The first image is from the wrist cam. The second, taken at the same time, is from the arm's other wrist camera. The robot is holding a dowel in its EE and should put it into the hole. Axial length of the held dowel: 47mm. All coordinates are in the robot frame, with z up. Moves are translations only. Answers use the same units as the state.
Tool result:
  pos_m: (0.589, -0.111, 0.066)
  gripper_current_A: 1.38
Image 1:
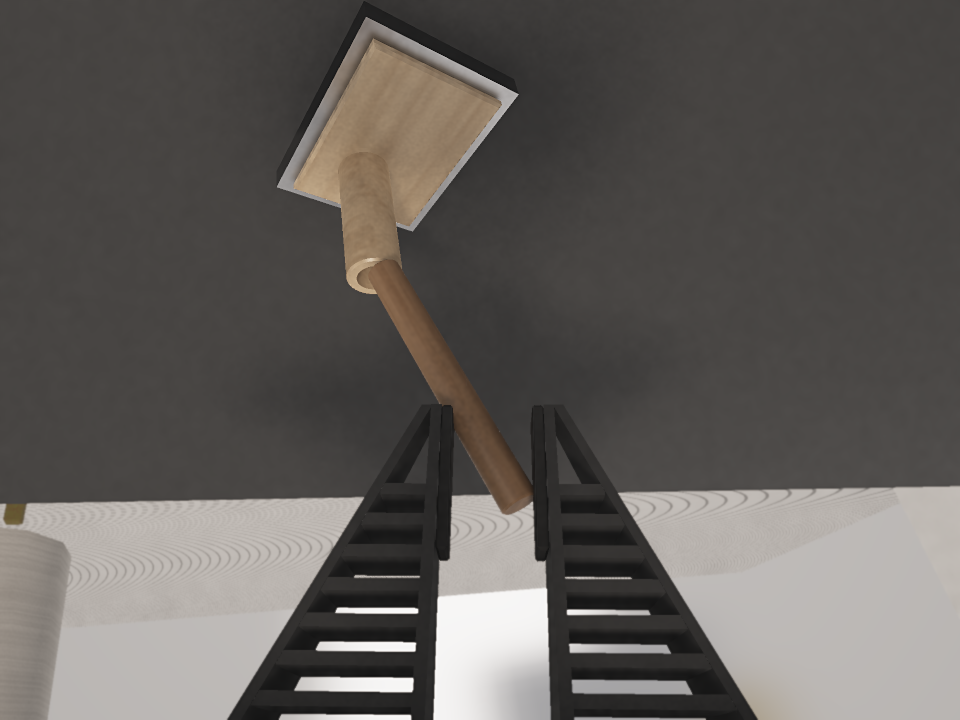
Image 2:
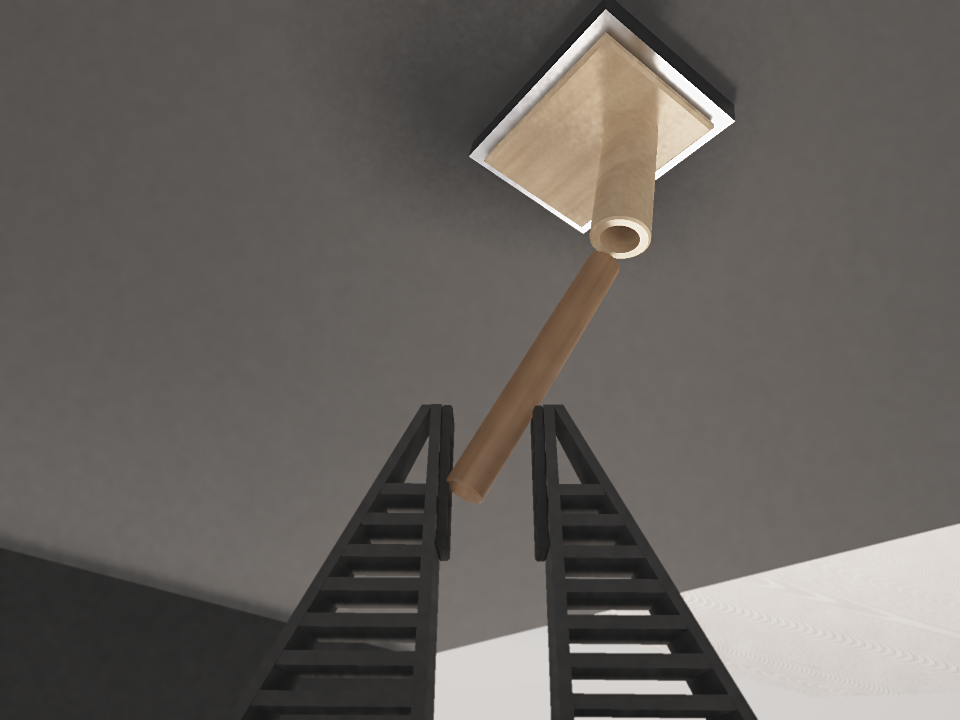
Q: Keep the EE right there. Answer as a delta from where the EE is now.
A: (0.000, 0.000, 0.000)
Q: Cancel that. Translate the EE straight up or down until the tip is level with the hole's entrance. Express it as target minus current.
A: (0.000, 0.000, -0.002)
